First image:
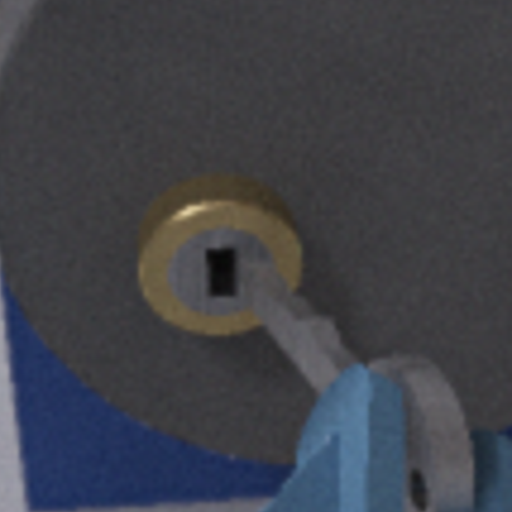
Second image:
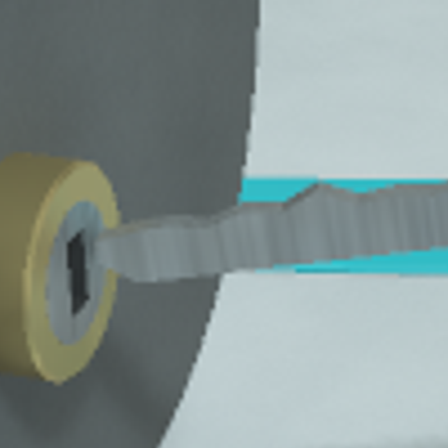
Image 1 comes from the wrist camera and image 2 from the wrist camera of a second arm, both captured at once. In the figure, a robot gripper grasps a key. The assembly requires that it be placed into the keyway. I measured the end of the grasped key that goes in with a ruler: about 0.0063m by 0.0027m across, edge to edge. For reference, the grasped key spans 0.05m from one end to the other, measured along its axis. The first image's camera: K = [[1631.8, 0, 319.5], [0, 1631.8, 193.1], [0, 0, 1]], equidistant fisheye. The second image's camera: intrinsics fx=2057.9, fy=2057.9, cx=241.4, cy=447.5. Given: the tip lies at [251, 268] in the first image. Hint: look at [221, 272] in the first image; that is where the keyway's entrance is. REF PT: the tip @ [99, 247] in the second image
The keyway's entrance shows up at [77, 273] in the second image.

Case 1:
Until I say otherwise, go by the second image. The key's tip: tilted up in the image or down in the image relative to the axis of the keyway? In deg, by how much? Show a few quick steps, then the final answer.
Tip at [99, 247]
20 mm back along its center line: [332, 219]
If it were straight, that would be at [323, 279]
The difference has a component of 61.4 px up in the image
At about 12.19 px/mm, that's 61.4 / 12.19 = 5.0 mm
Its back end leans asin(5.0 / 20) = 14° that way, so its tip points down in the image
Answer: 14° down
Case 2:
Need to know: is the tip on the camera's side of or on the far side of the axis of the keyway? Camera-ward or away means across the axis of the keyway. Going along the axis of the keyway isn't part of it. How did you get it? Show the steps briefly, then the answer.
The second image: tip at [99, 247], keyway at [77, 273]
The first image: tip at [251, 268], keyway at [221, 272]
Let g be the gap along the axis, d the offset away from the second image's camera, and s the offset downward in the second image
s ≈ -2.4 mm
In the second image it looks 1.6 mm out along the axis: 0.92 g + 0.4 d = 1.6
In the first image it looks 3.4 mm across the axis (right is positive): 0.8 d - 0.6 s = 3.4
Solving: g = 0.7 mm, d = 2.4 mm
Answer: Far side
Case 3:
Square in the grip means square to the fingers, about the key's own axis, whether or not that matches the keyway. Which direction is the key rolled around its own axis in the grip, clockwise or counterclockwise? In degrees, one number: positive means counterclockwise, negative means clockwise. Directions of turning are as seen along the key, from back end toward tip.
30
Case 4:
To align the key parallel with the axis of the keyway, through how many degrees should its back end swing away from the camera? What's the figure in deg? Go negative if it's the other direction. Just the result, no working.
-9
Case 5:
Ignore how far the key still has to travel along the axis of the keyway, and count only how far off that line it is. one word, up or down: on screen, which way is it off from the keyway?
up
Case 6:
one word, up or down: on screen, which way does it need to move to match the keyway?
down
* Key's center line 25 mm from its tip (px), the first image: [340, 373]
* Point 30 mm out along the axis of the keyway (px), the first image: [247, 448]
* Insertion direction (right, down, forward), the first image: [-0.13, -0.54, 0.83]
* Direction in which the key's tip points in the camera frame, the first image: [-0.39, -0.39, 0.83]
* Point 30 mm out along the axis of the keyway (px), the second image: [422, 324]
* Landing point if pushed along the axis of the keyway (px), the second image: [92, 246]
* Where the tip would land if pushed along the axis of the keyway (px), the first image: [251, 264]
